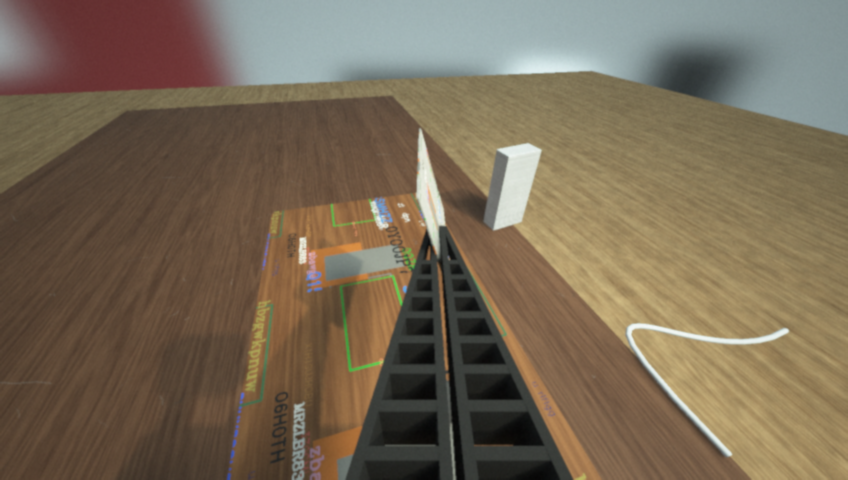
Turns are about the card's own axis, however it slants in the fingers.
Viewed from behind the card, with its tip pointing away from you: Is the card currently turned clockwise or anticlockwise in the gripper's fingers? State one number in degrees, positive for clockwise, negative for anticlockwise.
-16

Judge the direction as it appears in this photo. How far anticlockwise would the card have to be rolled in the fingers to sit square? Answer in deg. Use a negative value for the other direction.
-16

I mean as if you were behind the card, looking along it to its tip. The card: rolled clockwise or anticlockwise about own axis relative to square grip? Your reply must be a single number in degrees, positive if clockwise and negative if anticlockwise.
-16
